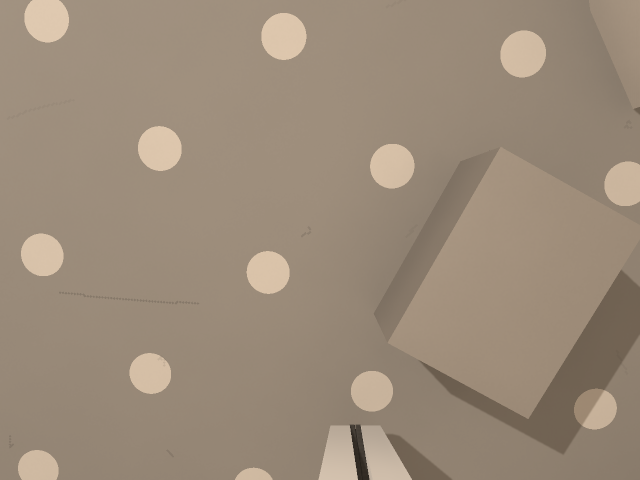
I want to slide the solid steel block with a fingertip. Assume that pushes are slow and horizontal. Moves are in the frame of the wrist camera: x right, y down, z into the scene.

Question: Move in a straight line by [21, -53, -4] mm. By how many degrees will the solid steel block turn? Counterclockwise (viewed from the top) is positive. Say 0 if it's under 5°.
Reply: -19
